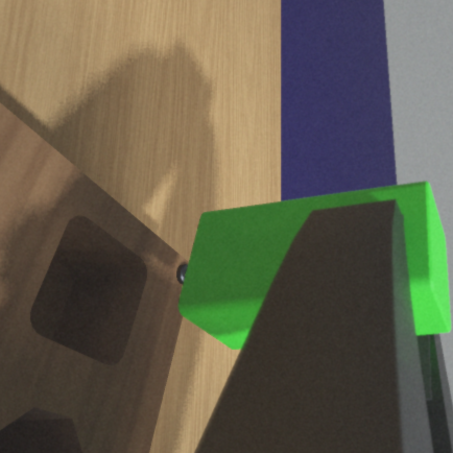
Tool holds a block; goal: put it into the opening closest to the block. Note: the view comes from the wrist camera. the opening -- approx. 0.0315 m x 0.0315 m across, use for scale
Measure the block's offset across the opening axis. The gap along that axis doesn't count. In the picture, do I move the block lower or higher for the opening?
Move it higher in the picture.
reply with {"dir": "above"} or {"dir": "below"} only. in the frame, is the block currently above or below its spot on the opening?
{"dir": "below"}
